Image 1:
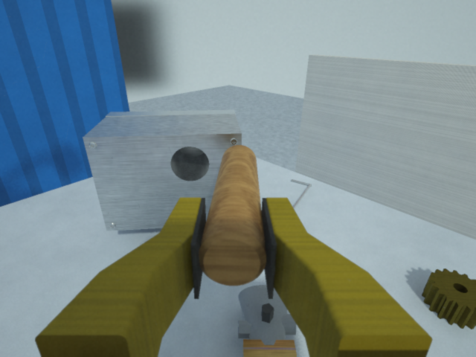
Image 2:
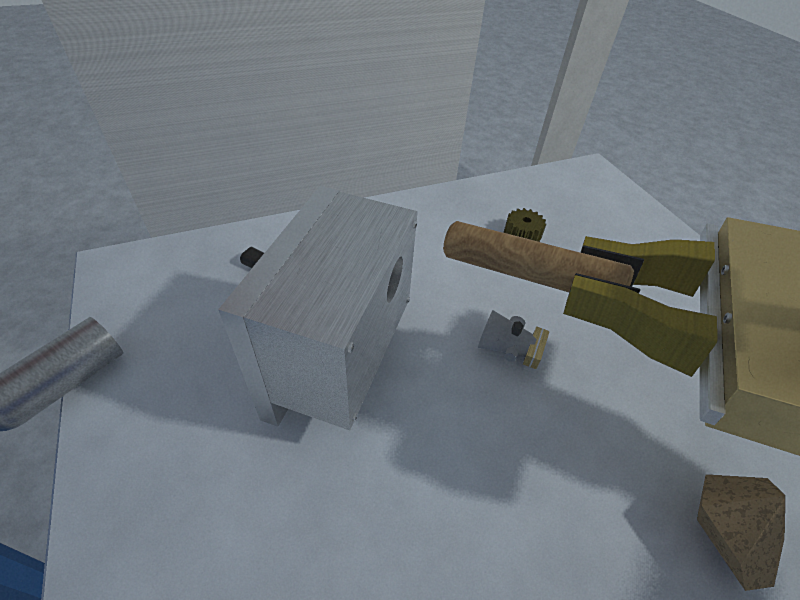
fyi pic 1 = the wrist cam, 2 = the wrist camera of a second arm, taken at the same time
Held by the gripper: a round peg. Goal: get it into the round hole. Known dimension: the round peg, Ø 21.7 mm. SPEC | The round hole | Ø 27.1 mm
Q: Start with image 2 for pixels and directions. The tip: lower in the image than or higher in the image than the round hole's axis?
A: Higher
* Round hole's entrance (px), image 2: (395,279)
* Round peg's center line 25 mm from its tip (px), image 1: (238,175)
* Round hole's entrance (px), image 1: (190,164)
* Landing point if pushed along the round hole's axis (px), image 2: (414,229)
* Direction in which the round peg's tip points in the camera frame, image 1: [0.04, -0.38, 0.92]
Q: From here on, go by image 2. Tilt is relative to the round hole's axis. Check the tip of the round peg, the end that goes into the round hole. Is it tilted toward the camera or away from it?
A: Away from it
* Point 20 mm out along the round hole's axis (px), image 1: (188,177)
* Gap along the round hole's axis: 21 mm
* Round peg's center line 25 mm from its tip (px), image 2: (490,249)
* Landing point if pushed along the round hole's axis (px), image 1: (235,148)
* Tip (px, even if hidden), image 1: (239,160)
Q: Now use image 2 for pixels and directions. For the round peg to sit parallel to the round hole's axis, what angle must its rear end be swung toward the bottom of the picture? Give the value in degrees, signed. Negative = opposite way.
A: -1.2
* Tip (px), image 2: (449,238)
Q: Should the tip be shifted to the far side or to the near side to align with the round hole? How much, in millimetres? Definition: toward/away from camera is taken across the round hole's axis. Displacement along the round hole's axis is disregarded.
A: 16 mm to the near side
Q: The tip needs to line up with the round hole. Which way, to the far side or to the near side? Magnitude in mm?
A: 16 mm to the near side
